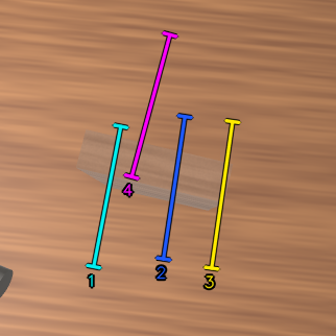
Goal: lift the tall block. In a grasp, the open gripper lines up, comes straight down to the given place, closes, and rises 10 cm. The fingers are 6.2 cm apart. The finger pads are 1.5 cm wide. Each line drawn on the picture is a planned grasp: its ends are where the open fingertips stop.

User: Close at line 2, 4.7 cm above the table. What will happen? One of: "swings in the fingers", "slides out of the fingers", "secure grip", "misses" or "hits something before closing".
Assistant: secure grip
